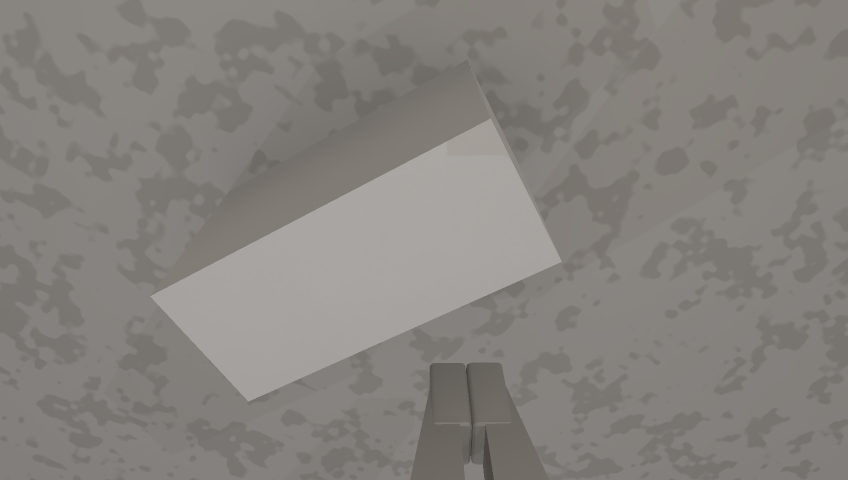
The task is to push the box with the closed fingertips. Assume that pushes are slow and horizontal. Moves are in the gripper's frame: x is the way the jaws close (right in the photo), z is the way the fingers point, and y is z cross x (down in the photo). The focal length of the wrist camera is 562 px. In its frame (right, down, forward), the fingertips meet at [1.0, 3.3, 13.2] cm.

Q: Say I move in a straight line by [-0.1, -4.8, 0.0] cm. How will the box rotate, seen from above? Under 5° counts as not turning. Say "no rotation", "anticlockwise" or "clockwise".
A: anticlockwise

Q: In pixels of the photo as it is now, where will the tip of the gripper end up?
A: [465, 195]

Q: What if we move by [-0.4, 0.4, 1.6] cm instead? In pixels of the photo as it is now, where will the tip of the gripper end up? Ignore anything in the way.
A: [445, 351]

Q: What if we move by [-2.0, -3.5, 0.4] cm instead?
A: [375, 244]

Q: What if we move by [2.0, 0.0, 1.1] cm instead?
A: [542, 351]
